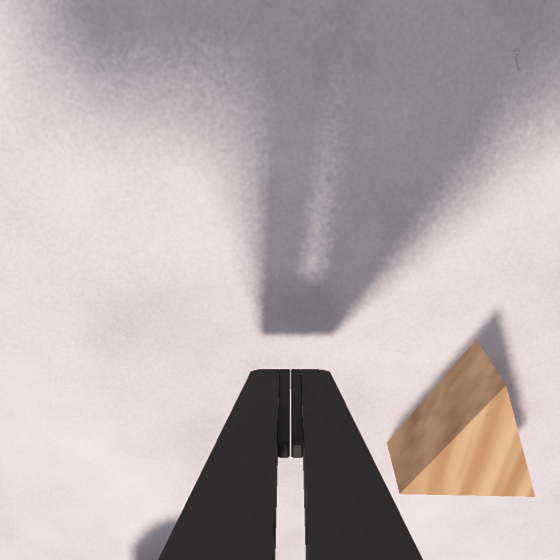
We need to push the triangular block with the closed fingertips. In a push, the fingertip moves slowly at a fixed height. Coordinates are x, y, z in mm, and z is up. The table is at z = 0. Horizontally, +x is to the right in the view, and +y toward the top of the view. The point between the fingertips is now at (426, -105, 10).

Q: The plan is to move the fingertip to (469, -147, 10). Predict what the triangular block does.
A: It slides, and turns counterclockwise by about 55° (seen from above).

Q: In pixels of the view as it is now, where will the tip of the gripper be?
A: (442, 491)

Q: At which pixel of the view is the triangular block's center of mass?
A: (466, 436)

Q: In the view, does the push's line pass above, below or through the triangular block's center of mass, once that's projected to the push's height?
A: Below it

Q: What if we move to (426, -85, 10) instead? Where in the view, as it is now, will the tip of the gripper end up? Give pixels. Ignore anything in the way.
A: (291, 299)

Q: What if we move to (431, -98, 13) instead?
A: (315, 357)

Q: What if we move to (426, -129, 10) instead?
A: (289, 445)
